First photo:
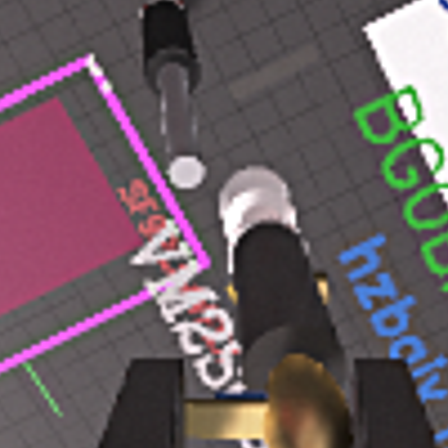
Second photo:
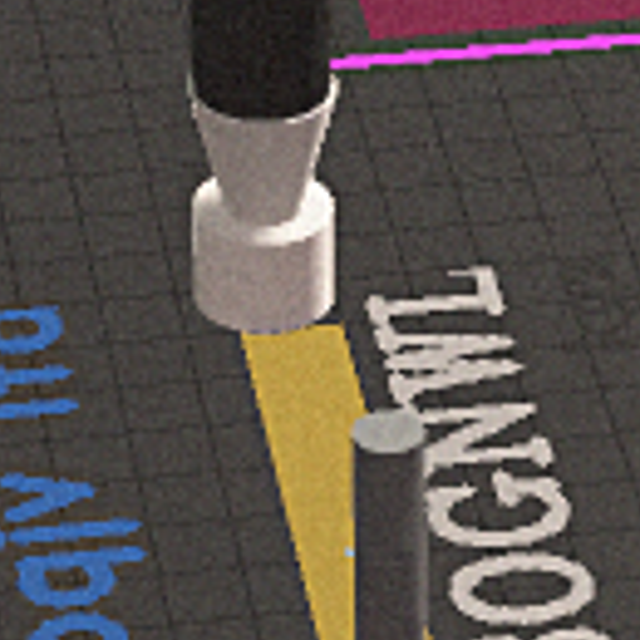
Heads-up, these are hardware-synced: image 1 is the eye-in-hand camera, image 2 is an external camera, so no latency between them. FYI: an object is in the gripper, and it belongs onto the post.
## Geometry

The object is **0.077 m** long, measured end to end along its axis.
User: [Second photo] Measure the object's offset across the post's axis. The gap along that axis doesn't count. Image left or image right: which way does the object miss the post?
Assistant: Image left
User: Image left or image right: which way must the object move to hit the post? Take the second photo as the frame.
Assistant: Image right
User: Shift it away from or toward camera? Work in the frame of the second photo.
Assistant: Toward
